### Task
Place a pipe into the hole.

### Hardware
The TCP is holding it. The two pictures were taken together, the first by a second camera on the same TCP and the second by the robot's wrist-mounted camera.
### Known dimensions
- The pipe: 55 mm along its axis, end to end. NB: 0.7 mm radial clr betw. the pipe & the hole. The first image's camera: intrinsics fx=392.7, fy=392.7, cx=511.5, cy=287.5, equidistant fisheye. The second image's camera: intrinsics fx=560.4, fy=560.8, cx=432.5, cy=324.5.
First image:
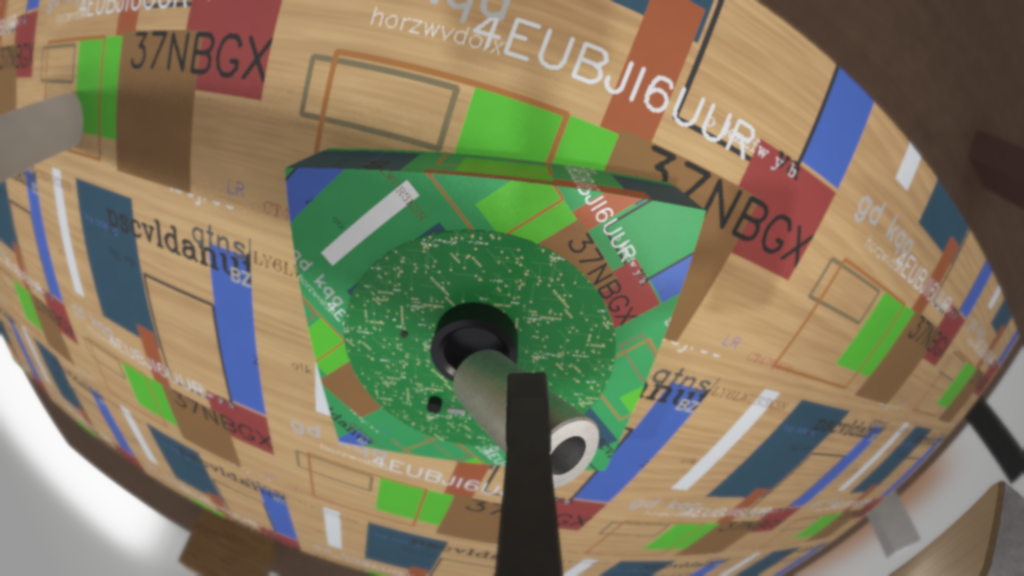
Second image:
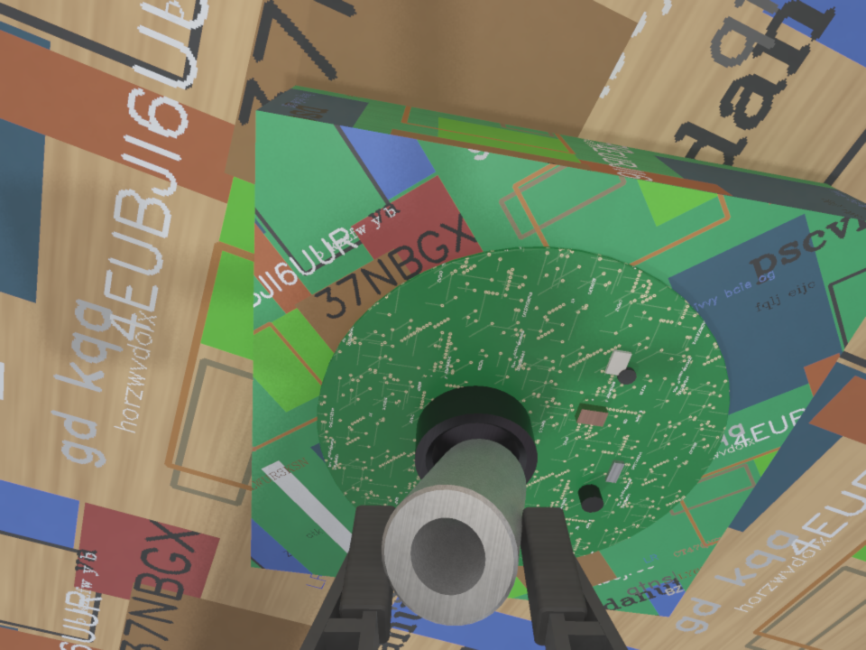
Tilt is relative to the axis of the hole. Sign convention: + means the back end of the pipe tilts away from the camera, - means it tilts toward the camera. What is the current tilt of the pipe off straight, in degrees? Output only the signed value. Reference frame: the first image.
-19
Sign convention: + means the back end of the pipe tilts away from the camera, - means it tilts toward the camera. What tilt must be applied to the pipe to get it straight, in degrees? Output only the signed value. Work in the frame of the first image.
+19
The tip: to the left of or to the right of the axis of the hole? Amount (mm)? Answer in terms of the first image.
right, 5 mm
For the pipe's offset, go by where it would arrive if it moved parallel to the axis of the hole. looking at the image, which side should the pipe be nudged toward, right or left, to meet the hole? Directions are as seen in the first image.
left
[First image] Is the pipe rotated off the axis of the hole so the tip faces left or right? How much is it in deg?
left, 29°
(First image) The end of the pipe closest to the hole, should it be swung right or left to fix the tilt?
It should be swung right.
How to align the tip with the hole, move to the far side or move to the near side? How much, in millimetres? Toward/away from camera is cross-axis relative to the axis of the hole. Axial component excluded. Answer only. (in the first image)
far side, 1 mm
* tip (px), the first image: (483, 379)
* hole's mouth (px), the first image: (473, 356)
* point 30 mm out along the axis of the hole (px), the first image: (465, 407)
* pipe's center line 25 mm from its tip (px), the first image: (515, 409)
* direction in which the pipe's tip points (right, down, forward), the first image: [-0.50, -0.23, 0.83]
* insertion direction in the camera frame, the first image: [0.02, -0.50, 0.87]
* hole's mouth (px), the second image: (475, 461)
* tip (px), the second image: (479, 485)
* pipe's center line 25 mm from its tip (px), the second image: (468, 510)
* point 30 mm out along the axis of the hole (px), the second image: (482, 543)
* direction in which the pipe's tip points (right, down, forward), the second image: [0.19, 0.04, 0.98]
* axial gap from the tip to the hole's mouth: 15 mm
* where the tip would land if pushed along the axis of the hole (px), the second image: (477, 448)
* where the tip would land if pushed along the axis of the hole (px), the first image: (486, 356)
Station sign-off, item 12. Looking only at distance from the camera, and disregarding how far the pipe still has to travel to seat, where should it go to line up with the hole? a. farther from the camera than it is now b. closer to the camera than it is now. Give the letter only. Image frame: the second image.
a
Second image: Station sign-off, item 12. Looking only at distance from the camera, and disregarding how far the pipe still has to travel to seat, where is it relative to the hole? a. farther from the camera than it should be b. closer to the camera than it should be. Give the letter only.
b
